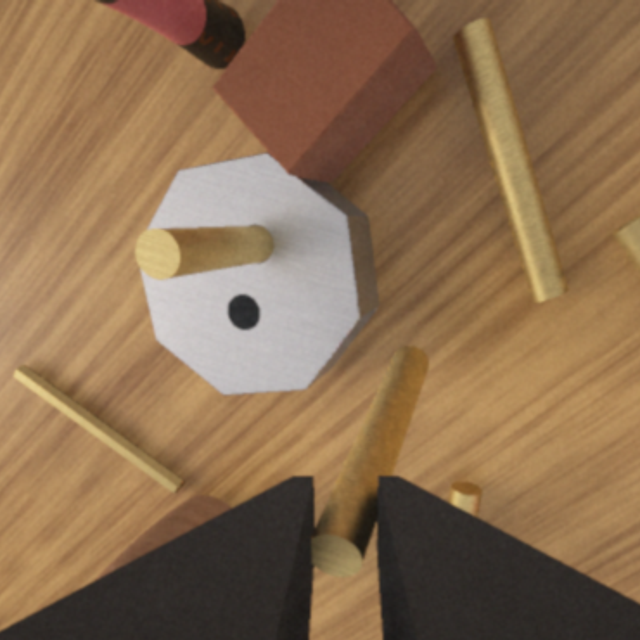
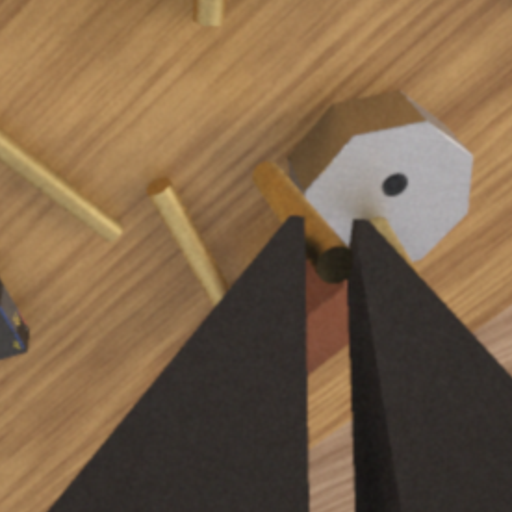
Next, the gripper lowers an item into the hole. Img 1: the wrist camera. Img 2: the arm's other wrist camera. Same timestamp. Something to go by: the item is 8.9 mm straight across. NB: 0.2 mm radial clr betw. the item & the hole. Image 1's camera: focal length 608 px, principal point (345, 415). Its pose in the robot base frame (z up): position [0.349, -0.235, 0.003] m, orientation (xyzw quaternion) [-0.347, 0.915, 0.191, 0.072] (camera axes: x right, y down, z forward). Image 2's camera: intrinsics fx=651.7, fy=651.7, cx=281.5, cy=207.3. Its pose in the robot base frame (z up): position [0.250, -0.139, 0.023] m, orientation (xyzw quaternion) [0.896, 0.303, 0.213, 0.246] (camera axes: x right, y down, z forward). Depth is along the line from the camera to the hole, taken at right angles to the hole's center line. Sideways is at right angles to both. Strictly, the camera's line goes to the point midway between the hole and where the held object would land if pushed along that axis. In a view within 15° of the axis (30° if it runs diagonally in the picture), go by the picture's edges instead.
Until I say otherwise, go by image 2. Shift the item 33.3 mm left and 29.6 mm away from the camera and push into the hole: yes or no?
No. That move goes the wrong way. Tilt the item's back end 8° left and 13° away from the camera, pivoting on its tip. Shift the item 33.3 mm right and 29.6 mm away from the camera. Then guide it straight in.
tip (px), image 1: (410, 362)
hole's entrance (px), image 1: (243, 312)
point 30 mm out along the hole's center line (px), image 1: (183, 333)
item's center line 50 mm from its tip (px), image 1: (356, 499)
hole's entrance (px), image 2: (394, 185)
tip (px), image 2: (266, 175)
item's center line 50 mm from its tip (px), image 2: (317, 240)
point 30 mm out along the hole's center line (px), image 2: (433, 241)
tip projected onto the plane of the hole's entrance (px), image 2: (264, 170)
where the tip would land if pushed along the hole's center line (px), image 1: (412, 360)
